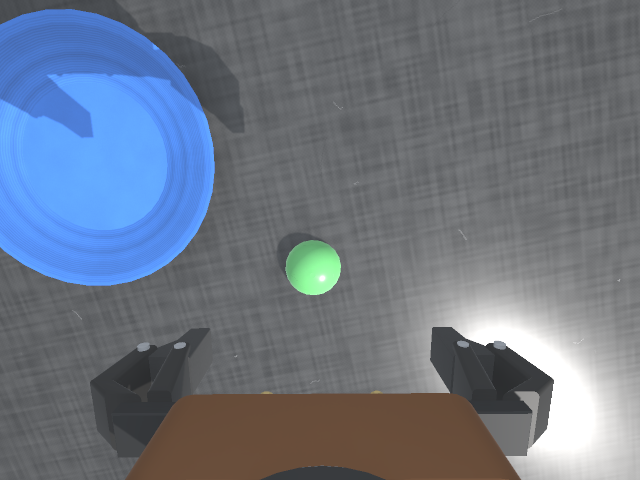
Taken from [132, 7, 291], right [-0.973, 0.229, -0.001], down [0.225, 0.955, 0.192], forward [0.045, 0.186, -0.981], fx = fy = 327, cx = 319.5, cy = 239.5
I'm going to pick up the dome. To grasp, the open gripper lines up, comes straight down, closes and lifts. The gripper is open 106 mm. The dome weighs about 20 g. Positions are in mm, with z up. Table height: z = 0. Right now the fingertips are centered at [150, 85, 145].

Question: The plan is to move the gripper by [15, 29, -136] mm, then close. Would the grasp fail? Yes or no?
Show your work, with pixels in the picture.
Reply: Open fingertips: [253, 301] and [370, 300]
Their height above the table: 10 mm
Way in: clear.
The fingers overlap it by 6 mm from their tips.
They only catch its edge, so the first finger pushes it aside.
Answer: Yes

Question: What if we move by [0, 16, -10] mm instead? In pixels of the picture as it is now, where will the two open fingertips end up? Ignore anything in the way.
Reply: [227, 363] and [429, 362]

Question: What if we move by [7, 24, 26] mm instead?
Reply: [192, 432] and [445, 431]

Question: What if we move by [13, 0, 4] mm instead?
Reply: [183, 355] and [406, 353]

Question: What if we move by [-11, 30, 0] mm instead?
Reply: [251, 395] and [463, 394]

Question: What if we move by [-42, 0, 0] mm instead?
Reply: [296, 326] and [518, 325]

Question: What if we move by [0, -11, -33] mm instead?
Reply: [224, 298] and [408, 297]

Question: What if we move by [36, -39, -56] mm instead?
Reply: [168, 258] and [335, 257]
